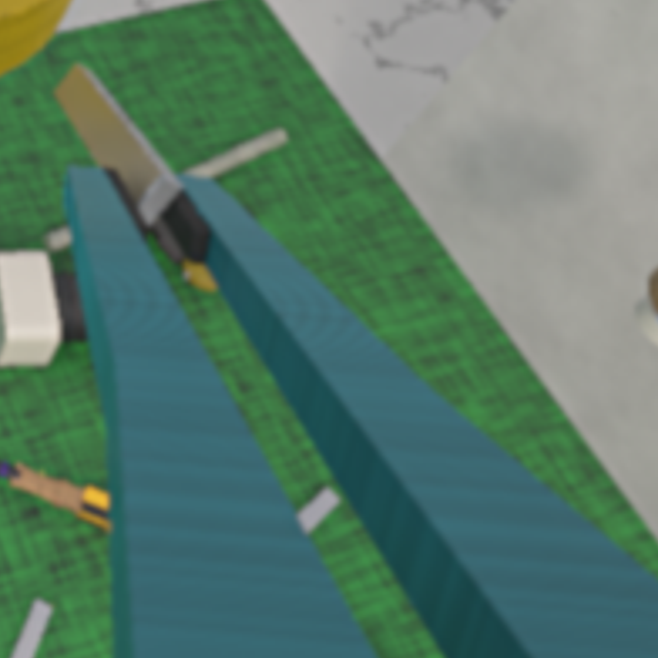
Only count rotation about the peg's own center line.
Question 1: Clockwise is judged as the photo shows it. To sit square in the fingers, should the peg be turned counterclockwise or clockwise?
counterclockwise
